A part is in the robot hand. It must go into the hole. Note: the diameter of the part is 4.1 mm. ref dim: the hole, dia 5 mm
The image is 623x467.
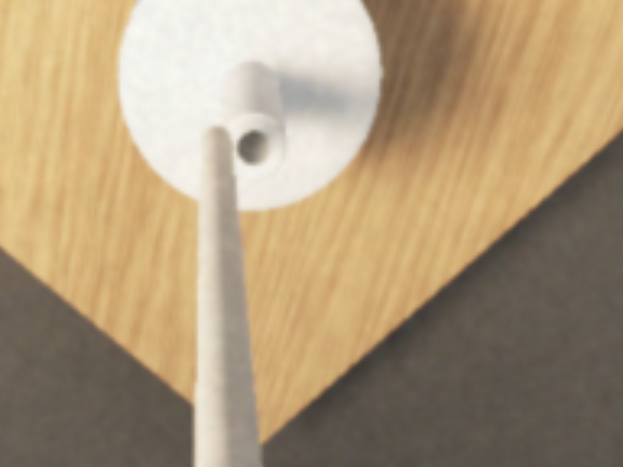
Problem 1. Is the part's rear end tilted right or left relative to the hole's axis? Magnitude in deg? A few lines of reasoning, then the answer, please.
Tip at x=216, y=141
50 mm back along its center line: x=221, y=277
If it were straight, that would be at x=211, y=305
The difference has a component of 11.6 px right
At about 11.17 px/mm, that's 11.6 / 11.17 = 1.0 mm
Its rear end leans asin(1.0 / 50) = 1° that way, so its tip points left
Answer: Right, 1 degree
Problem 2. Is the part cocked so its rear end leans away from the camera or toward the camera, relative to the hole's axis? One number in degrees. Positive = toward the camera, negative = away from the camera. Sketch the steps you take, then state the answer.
If it were straight, the part would be seen about 16° from end-on
It's seen about 13° from end-on
Its rear end leans 16 - 13 = 3° toward the camera, so its tip points away from the camera
Answer: 3
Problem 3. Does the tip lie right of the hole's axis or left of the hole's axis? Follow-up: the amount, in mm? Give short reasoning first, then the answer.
Tip at x=216, y=141, hole at x=253, y=148
Gap along the axis ≈ 8.1 mm
Pushed straight in, it lands at x=217, y=123
Its miss has a component of 35.8 px left
Scale that way ≈ 7.4 px/mm
Offset = 35.8 / 7.4 = 4.8 mm
Answer: Left, 4.8 mm
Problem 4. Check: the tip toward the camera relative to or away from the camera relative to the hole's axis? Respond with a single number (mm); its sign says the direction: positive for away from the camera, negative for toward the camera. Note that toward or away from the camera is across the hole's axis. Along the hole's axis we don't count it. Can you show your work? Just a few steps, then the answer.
Tip at x=216, y=141, hole at x=253, y=148
Gap along the axis ≈ 8.1 mm
Pushed straight in, it lands at x=217, y=123
Its miss has a component of 25.6 px toward the camera
Scale that way ≈ 7.42 px/mm
Offset = 25.6 / 7.42 = 3.5 mm
Answer: -3.5
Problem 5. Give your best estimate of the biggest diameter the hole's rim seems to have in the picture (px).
37 px
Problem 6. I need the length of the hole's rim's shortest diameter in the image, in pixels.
36 px
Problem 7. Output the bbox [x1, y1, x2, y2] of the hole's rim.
[235, 130, 271, 166]
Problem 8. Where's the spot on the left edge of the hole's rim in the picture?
x=235, y=148
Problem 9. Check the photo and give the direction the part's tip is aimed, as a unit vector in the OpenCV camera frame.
[-0.02, -0.50, 0.87]
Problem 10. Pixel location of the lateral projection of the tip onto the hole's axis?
x=254, y=167
